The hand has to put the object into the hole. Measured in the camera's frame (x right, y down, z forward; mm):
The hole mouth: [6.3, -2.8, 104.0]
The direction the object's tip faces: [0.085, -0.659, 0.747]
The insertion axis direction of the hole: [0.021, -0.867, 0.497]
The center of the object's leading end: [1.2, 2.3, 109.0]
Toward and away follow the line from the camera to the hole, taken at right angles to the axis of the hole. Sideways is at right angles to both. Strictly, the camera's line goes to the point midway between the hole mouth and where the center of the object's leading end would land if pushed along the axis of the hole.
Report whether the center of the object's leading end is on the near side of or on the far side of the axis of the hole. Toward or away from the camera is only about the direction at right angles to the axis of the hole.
far side

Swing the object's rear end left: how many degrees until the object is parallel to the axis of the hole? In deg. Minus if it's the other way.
-3

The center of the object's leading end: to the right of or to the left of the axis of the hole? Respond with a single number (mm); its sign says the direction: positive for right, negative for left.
-5

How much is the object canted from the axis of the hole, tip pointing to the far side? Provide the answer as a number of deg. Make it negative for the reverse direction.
19
